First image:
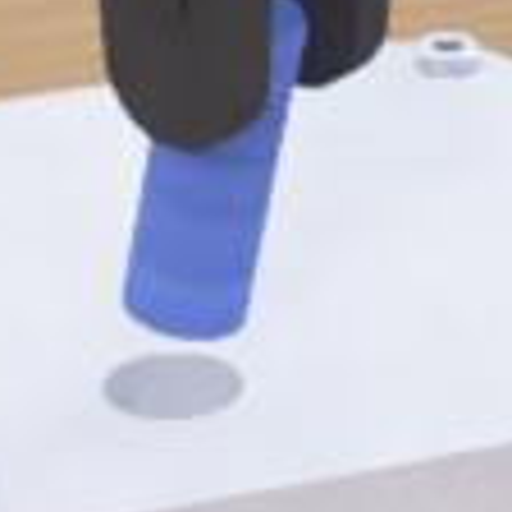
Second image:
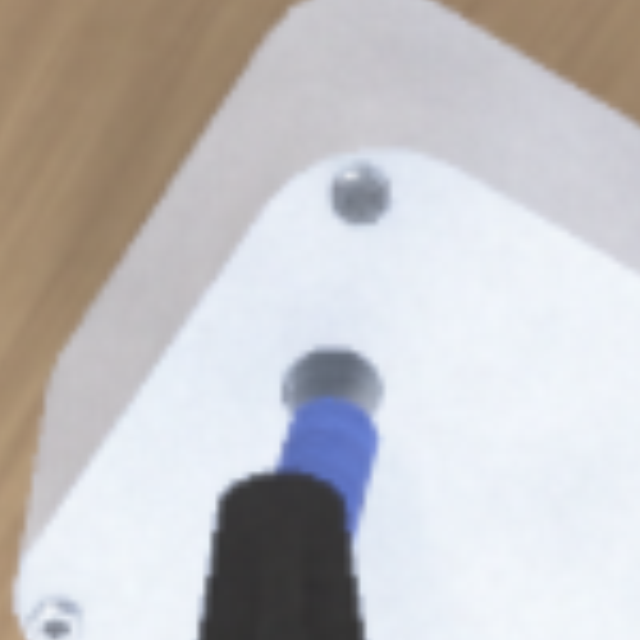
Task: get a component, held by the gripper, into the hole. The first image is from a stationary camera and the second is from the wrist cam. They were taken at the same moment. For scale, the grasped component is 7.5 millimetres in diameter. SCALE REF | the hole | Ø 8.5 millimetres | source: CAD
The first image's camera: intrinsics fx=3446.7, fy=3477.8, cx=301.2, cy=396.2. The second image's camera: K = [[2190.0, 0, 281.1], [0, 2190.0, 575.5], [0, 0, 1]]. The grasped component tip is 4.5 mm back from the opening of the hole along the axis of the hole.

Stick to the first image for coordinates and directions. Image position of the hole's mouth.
(172, 385)

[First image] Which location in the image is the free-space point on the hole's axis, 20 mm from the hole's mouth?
(161, 68)

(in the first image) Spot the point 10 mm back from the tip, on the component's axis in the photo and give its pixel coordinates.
(213, 156)

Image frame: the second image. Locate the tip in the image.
(333, 435)

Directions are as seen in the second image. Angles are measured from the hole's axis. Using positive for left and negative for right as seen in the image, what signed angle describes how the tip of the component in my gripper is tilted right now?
-11°

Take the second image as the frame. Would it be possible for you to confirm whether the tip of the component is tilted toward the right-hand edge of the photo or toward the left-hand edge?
It is tilted toward the right-hand edge.

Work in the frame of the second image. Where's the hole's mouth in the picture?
(332, 391)

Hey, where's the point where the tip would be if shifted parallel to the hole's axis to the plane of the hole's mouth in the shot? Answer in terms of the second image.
(332, 405)

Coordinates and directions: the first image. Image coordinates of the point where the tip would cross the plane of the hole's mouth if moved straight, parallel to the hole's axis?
(186, 376)

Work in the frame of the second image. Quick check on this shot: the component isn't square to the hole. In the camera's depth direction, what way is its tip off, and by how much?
Toward the camera, 4°

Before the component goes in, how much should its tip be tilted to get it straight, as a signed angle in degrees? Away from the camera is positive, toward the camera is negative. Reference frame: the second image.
+4°

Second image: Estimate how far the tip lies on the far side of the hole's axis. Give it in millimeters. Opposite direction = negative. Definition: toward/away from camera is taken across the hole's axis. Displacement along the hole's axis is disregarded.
1

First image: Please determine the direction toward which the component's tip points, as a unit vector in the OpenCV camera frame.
[-0.18, 0.84, 0.51]

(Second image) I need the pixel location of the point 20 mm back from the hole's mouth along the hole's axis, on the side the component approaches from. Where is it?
(337, 534)

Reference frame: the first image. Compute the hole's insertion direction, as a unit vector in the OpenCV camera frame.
[0.01, 0.88, 0.48]

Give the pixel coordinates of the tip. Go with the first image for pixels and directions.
(184, 307)

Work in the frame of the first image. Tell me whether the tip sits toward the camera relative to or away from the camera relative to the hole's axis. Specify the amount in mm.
away, 1 mm

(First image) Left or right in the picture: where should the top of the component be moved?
Left
